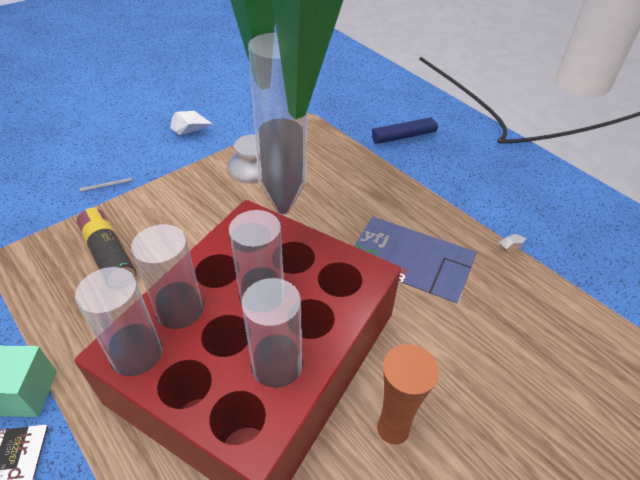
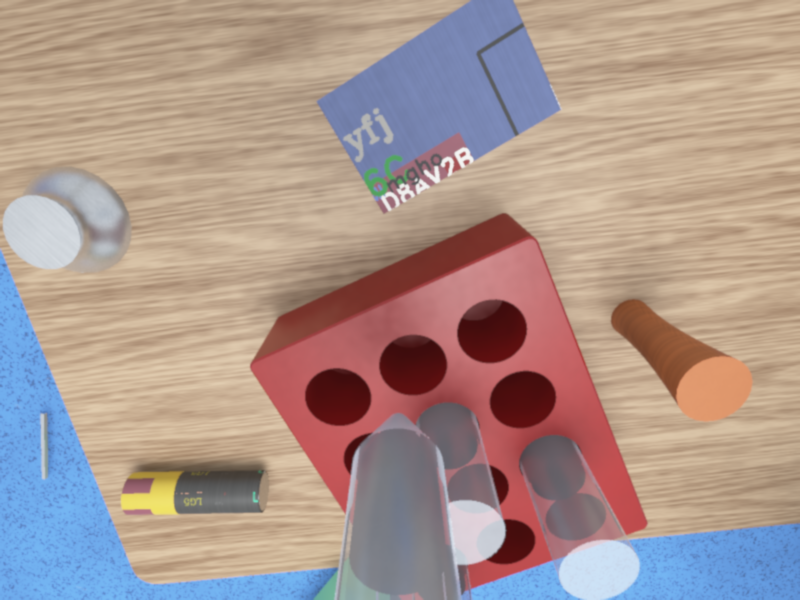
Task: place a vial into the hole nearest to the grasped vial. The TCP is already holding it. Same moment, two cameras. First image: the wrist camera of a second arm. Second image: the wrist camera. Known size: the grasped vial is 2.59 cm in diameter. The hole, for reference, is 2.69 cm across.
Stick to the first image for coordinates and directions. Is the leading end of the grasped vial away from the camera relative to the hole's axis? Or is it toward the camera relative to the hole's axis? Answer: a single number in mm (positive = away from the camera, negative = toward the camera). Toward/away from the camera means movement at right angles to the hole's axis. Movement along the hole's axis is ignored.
4.2

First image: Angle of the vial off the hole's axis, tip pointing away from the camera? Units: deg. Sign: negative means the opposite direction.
-1

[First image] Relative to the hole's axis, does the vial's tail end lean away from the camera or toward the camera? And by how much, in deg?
Away, 1°

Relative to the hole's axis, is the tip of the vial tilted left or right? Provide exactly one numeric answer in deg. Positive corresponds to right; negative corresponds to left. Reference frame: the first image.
-1

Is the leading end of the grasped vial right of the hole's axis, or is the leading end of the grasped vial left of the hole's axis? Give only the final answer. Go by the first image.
Left

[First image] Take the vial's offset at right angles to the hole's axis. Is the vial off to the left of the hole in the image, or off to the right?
It's off to the left.
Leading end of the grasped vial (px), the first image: (283, 211)
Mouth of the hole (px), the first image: (293, 257)
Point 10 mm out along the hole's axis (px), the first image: (293, 246)
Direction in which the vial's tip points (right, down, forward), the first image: [-0.03, 0.70, 0.71]
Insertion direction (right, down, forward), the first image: [-0.02, 0.69, 0.72]
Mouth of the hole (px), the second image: (413, 365)
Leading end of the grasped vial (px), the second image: (398, 421)
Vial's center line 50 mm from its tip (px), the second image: (398, 541)
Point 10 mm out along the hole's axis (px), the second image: (414, 378)
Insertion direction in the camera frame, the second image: [0.00, -0.35, 0.94]
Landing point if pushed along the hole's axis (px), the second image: (397, 370)
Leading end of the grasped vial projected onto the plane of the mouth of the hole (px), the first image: (285, 252)

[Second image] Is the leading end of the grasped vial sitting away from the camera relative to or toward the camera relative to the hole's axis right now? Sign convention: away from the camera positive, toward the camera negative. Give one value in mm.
2.0

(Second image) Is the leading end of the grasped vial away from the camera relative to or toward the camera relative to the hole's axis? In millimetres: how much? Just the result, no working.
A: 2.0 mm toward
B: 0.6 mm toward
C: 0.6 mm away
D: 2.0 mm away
D
